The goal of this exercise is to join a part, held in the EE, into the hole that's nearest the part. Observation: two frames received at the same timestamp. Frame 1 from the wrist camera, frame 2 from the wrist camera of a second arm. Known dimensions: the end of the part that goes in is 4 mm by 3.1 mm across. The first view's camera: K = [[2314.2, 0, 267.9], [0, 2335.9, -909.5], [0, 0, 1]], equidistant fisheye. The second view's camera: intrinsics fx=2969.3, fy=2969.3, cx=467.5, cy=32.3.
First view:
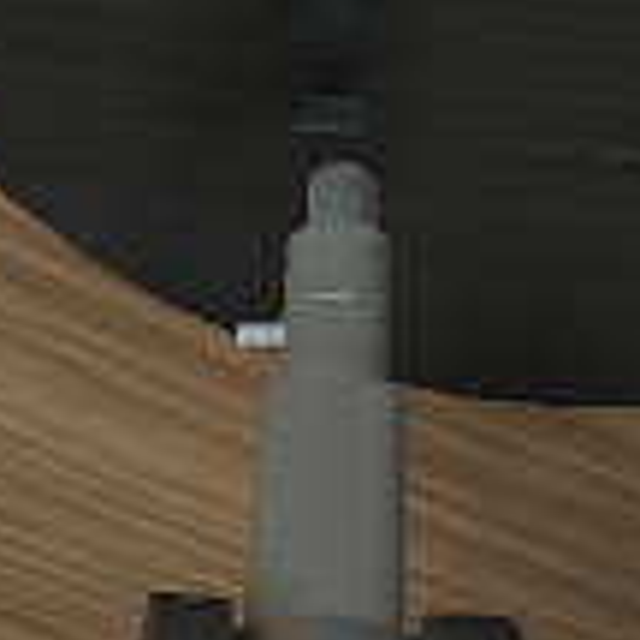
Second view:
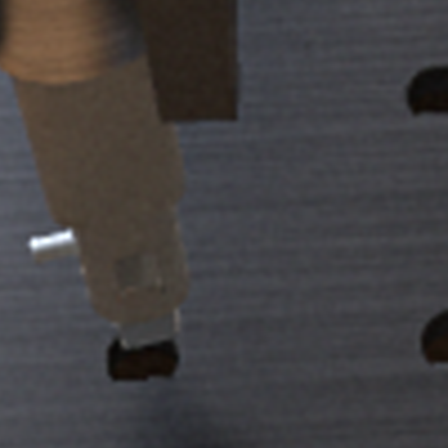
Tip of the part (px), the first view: [342, 184]
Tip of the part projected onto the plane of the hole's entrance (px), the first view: [343, 122]
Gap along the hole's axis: 5.4 mm
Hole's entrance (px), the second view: [142, 358]
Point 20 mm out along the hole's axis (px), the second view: [110, 200]
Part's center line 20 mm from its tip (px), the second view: [109, 162]

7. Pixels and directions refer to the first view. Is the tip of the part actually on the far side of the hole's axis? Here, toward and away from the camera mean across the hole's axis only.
Yes

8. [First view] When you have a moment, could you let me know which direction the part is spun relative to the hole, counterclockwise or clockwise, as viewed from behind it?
Counterclockwise

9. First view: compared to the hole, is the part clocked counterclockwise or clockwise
counterclockwise
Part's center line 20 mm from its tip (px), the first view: [331, 440]
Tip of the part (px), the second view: [149, 327]
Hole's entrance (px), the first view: [329, 113]
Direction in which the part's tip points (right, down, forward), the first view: [0.05, -0.32, 0.95]
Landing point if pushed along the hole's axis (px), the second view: [157, 367]
